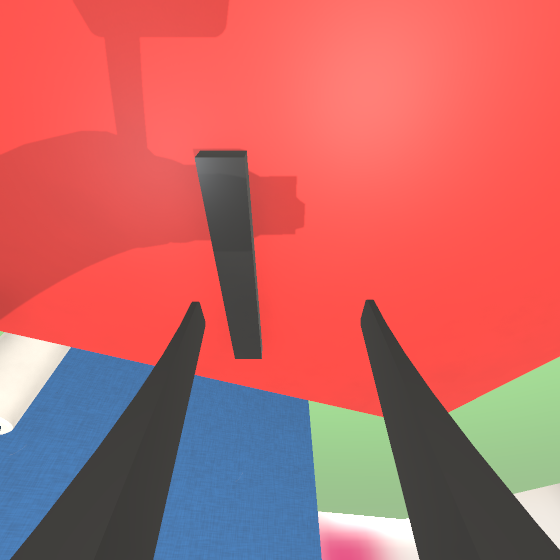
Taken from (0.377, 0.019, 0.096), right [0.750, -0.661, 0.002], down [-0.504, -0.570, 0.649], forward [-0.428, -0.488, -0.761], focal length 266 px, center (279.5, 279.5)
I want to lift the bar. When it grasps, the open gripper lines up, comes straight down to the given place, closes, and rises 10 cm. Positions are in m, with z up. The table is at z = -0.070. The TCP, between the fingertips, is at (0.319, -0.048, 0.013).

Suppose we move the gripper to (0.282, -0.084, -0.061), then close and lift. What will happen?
A finger hits the bar on the way in.

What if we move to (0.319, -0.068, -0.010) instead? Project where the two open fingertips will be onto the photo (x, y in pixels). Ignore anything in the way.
(239, 299) and (370, 297)

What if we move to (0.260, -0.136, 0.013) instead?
(249, 412) and (352, 411)

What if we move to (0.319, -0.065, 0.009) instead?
(230, 322) and (377, 320)

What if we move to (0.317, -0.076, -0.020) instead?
(248, 296) and (369, 294)
